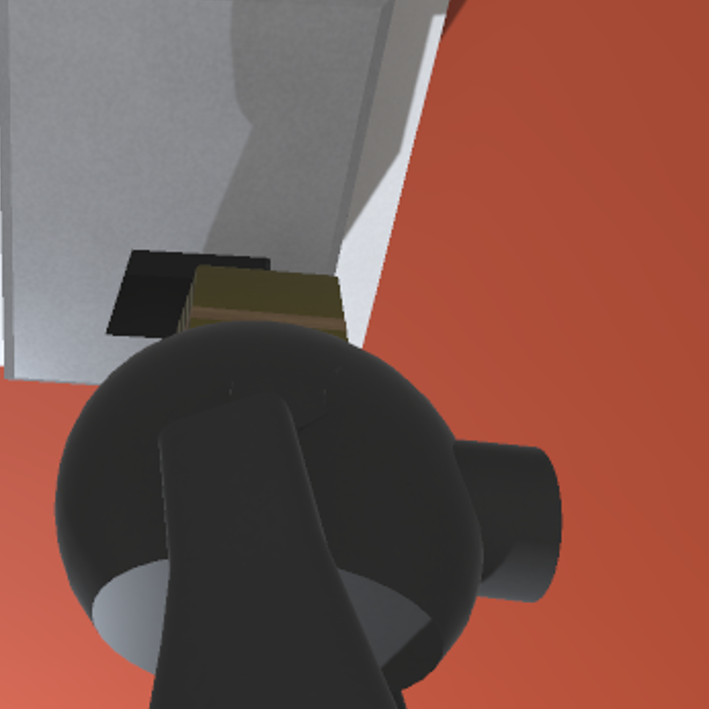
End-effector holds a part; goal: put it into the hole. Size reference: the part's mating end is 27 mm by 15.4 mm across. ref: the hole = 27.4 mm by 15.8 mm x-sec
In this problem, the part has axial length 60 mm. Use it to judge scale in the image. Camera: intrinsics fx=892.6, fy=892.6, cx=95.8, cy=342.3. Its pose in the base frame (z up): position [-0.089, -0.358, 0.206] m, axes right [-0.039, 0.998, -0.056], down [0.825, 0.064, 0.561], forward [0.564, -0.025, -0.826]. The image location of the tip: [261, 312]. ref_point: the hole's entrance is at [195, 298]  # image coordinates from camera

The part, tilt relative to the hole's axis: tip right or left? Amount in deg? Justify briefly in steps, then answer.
Tip at [261, 312]
20 mm back along its center line: [261, 389]
If it were straight, that would be at [275, 392]
The difference has a component of 13.7 px left
At about 7.61 px/mm, that's 13.7 / 7.61 = 1.8 mm
Its rear end leans asin(1.8 / 20) = 5° that way, so its tip points right
So: Right, 5°

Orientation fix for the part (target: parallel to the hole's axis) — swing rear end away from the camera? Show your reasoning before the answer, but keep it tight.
If it were straight, the part would be seen about 33° from end-on
It's seen about 31° from end-on
Its rear end leans 33 - 31 = 2° toward the camera, so its tip points away from the camera
So: Yes

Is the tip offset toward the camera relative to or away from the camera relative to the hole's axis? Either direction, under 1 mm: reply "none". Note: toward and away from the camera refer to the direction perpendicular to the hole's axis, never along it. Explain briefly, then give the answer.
Tip at [261, 312], hole at [195, 298]
Gap along the axis ≈ 2.8 mm
Pushed straight in, it lands at [259, 303]
Its miss has a component of 12.9 px away from the camera
Scale that way ≈ 5.49 px/mm
Offset = 12.9 / 5.49 = 2.3 mm
So: Away

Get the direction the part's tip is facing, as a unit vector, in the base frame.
[0.02, 0.10, -1.00]

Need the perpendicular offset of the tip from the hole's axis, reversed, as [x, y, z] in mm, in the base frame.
[-0.1, -10.0, 0.0]

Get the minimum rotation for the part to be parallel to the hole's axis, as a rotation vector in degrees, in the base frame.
[-6, 1, 0]

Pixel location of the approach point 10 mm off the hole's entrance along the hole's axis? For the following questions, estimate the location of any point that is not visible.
[197, 334]

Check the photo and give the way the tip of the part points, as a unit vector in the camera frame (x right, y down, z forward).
[0.15, -0.54, 0.83]

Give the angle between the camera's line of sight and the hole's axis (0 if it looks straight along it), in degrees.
31°
